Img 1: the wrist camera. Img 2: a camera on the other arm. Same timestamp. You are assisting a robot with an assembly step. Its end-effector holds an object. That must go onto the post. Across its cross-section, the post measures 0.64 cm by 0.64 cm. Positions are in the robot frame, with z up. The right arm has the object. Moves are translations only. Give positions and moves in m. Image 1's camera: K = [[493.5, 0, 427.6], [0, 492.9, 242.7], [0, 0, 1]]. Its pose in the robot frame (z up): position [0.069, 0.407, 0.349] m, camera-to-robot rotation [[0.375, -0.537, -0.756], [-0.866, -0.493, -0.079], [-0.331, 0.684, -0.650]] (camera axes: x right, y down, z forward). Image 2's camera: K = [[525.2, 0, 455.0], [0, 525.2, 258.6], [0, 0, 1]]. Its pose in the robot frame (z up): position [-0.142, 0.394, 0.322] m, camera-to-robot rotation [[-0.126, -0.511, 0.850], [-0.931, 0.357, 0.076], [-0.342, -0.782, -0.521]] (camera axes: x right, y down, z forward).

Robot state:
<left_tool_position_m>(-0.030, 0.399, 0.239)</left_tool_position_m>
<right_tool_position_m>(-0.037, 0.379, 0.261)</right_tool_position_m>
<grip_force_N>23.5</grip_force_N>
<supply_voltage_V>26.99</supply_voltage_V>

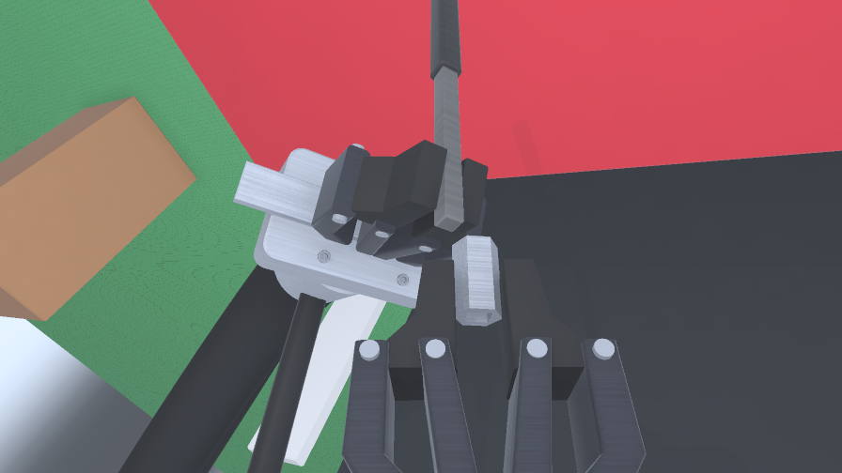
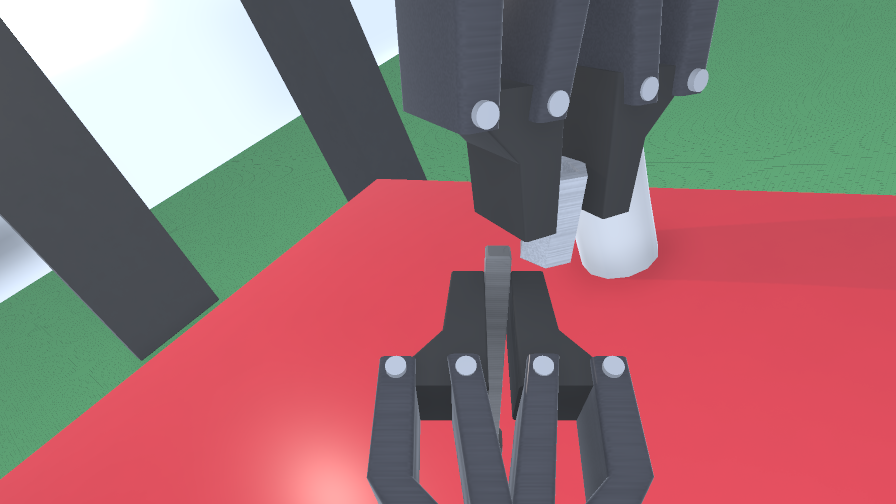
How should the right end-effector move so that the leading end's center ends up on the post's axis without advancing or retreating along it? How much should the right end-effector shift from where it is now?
(0.005, 0.010, 0.004)
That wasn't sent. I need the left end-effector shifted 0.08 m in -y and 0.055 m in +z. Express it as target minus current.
(0.000, -0.080, 0.055)
